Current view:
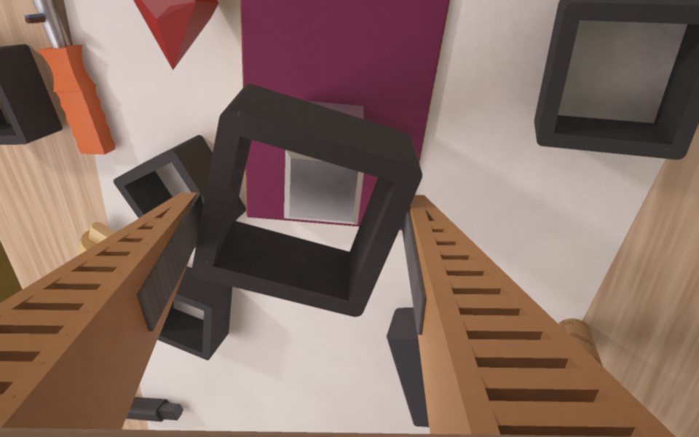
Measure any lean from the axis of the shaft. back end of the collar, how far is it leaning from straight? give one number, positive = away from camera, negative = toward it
-2°

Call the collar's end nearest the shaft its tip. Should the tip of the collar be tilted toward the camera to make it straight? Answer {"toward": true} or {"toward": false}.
{"toward": true}

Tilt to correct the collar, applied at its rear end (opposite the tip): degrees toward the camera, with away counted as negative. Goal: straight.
-2°

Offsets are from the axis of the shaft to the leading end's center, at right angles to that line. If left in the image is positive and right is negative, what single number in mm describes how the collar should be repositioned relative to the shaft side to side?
-4 mm

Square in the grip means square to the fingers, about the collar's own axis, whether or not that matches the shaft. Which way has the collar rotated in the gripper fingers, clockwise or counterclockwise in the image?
Clockwise

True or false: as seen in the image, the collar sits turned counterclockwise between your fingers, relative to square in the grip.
False

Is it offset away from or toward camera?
Toward

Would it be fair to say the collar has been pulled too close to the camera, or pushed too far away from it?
pulled

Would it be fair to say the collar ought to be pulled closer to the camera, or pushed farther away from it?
pushed

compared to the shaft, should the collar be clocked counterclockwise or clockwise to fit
counterclockwise
